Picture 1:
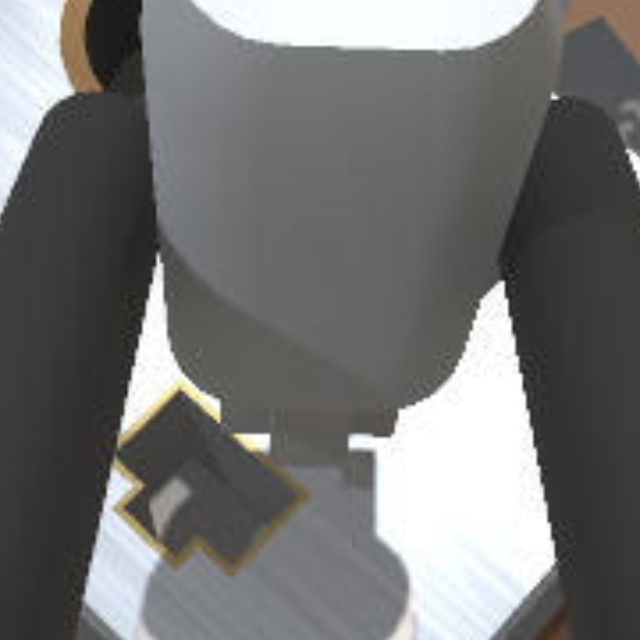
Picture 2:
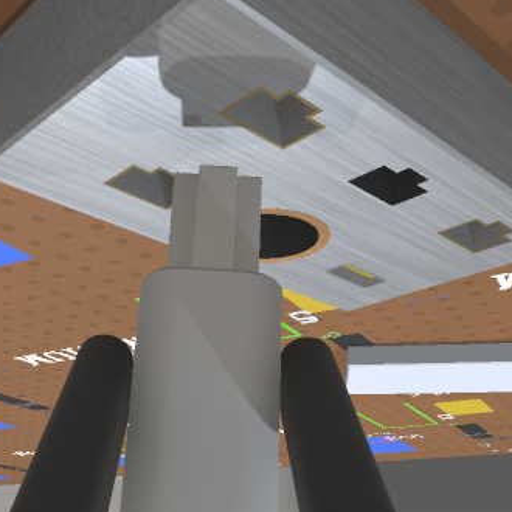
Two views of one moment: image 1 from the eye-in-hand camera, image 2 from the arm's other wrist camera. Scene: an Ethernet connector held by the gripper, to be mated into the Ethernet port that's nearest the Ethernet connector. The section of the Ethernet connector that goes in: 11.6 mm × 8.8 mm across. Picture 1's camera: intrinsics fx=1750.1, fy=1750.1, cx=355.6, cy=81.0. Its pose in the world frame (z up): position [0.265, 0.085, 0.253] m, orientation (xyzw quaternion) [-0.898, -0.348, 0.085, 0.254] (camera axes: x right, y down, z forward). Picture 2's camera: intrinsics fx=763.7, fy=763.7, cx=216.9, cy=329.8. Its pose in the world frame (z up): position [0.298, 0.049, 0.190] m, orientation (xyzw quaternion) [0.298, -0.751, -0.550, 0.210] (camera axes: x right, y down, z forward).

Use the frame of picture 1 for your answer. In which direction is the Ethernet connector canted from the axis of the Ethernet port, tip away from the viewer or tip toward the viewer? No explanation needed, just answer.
away
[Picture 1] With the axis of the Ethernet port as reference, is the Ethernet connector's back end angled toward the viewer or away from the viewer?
toward
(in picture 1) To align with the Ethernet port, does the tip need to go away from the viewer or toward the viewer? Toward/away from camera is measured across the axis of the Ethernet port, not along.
toward
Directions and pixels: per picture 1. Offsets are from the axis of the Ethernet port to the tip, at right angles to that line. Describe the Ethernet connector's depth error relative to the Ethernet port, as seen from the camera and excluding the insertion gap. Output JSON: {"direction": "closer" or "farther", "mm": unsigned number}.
{"direction": "farther", "mm": 3}
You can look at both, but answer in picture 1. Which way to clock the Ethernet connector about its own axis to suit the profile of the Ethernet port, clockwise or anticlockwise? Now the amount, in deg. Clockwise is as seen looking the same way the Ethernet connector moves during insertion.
clockwise, 41.8°
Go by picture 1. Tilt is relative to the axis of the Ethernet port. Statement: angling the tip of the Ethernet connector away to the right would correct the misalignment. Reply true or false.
true
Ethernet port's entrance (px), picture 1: (205, 475)
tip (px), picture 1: (307, 388)
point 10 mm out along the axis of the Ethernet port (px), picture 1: (197, 426)
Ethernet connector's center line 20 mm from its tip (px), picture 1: (321, 276)
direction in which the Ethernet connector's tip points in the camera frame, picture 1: [-0.06, 0.48, 0.87]
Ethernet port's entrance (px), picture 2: (272, 120)
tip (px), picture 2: (217, 186)
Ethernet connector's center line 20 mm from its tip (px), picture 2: (209, 323)
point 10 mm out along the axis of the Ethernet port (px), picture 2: (273, 185)
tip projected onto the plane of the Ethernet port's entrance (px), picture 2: (218, 132)
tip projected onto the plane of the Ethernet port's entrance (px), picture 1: (307, 431)
